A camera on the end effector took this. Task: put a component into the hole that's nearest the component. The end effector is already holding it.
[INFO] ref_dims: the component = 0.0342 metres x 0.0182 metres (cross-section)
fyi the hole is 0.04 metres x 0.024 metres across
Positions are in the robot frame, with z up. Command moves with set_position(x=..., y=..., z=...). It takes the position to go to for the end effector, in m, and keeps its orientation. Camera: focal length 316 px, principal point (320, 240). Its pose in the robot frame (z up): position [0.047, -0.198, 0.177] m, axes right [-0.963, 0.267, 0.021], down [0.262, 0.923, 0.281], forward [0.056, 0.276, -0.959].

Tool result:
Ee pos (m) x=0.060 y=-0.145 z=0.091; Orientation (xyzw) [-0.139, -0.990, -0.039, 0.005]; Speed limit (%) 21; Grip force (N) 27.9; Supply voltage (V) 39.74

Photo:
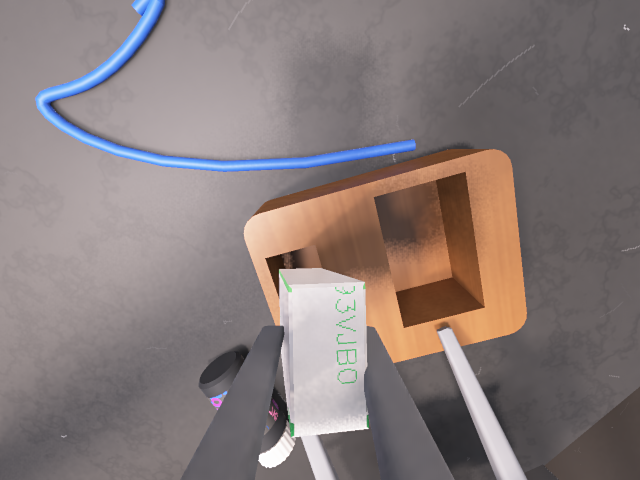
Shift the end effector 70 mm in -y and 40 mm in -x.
set_position(x=0.020, y=-0.215, z=0.091)
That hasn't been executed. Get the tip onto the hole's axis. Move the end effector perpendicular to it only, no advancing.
set_position(x=0.059, y=-0.147, z=0.091)
